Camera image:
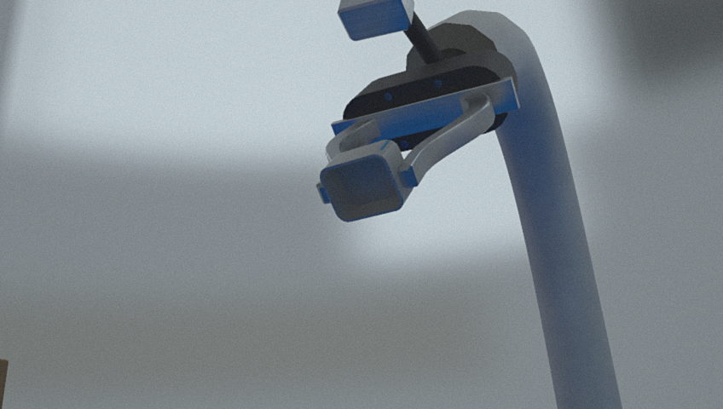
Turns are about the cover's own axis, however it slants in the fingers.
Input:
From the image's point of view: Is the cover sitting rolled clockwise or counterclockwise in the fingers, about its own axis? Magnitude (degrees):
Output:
counterclockwise, 4 degrees
